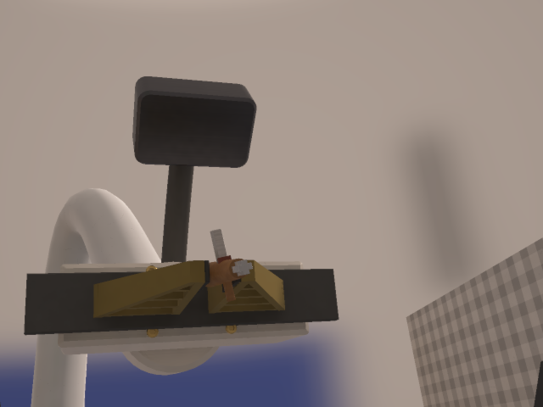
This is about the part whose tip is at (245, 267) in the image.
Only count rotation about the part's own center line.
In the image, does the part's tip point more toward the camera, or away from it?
Toward
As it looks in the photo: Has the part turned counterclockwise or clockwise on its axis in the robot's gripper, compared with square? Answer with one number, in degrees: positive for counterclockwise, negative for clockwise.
+12
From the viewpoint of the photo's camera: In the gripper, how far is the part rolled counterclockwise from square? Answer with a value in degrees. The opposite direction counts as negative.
+12
